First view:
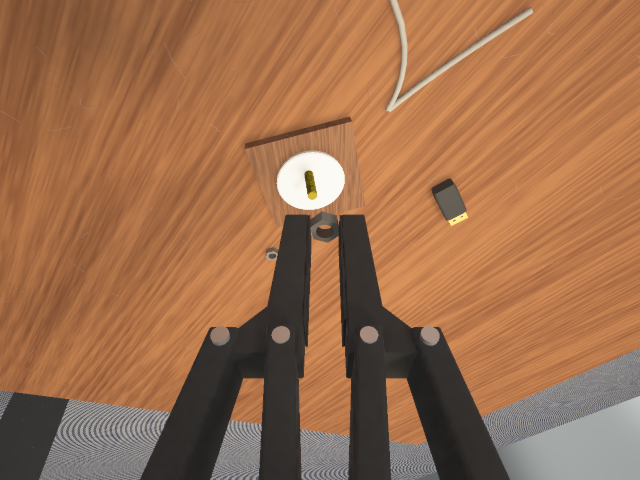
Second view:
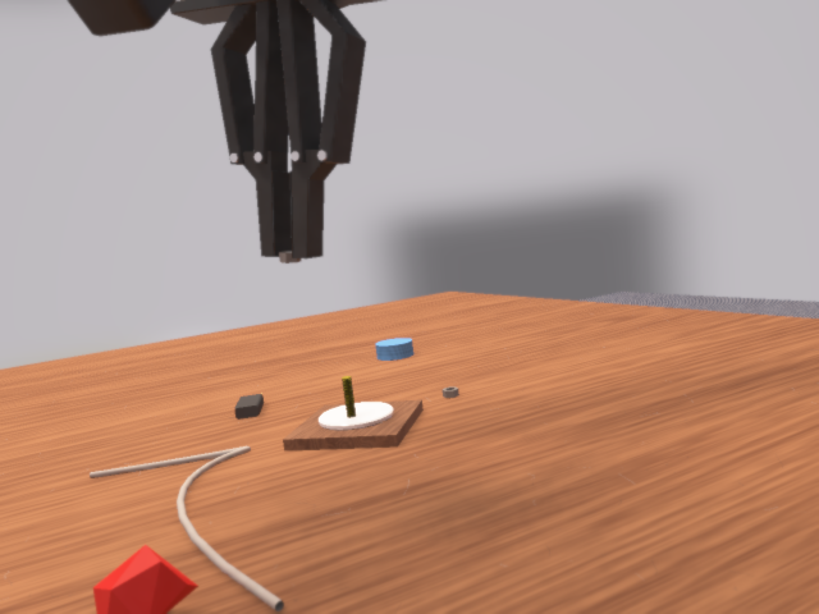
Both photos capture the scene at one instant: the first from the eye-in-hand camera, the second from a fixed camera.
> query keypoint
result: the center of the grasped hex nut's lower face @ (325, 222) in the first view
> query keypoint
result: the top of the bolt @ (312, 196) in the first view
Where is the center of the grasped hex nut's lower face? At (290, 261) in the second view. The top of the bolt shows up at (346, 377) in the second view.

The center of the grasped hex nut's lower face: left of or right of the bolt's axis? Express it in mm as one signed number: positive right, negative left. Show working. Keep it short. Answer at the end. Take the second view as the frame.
Leading end at (290, 261), bolt at (346, 377)
Gap along the axis ≈ 71.2 mm
Pushed straight on, it lands at (309, 397)
Its miss has a component of 38.9 px left
Scale that way ≈ 1.83 px/mm
Offset = 38.9 / 1.83 = 21.3 mm
Final answer: -21.3

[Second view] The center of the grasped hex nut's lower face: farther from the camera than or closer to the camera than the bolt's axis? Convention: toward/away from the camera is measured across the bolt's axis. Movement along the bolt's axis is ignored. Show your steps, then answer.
The second view: leading end at (290, 261), bolt at (346, 377)
The first view: leading end at (325, 222), bolt at (312, 196)
Let g be the gap along the axis, d the offset away from the second view's camera, and s the offset to the right in the second view
s ≈ -21.2 mm
In the second view it looks 61.9 mm out along the axis: 0.98 g + 0.21 d + 0.01 s = 61.9
In the first view it looks 10.2 mm out along the axis: 0.6 g + 0.71 d + 0.37 s = 10.2
Solving: g = 70.7 mm, d = -34.4 mm
Final answer: Closer
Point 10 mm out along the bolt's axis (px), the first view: (314, 206)
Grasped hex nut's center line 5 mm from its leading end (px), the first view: (324, 231)
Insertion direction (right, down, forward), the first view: [-0.13, -0.70, 0.70]
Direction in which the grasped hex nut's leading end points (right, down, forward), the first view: [0.01, -0.69, 0.72]
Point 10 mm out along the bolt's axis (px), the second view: (344, 360)
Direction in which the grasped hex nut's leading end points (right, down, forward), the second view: [0.00, 0.98, 0.20]
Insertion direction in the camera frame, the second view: [0.12, 0.99, 0.12]
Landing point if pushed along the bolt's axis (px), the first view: (307, 131)
